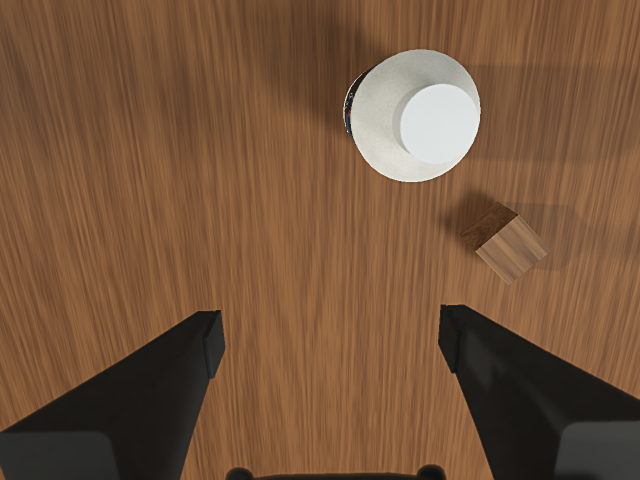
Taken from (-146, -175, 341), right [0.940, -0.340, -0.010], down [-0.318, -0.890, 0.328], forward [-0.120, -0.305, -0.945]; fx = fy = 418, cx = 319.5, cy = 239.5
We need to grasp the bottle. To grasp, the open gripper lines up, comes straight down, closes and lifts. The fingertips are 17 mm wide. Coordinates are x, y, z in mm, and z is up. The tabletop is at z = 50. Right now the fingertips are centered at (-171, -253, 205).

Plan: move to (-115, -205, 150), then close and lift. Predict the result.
It's held firmly, and lifts cleanly.
